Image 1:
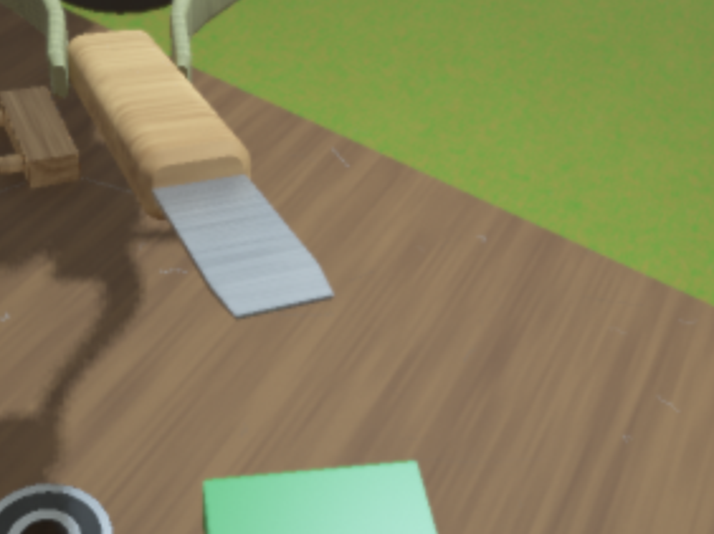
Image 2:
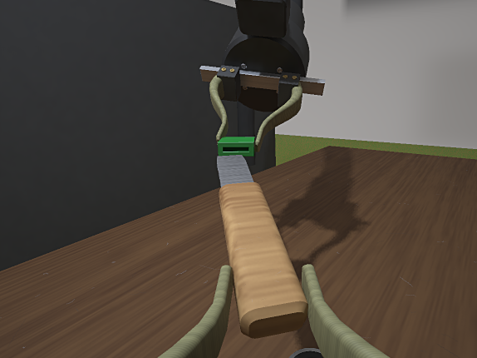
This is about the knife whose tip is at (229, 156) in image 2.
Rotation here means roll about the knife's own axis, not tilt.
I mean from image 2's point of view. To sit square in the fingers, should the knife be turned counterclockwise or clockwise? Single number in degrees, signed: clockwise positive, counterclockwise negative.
-3
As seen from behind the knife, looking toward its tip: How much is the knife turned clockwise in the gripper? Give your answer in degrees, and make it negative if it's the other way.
3
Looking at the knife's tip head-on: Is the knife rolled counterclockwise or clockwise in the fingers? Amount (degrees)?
counterclockwise, 3°
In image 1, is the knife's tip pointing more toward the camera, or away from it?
toward
